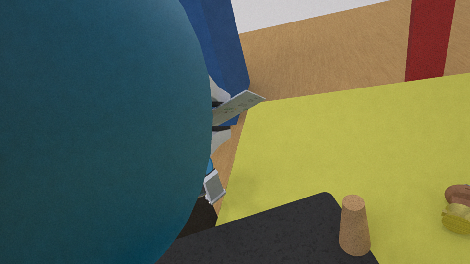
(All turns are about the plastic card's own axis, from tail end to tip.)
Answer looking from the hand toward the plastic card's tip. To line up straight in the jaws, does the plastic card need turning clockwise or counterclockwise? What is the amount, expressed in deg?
28° clockwise
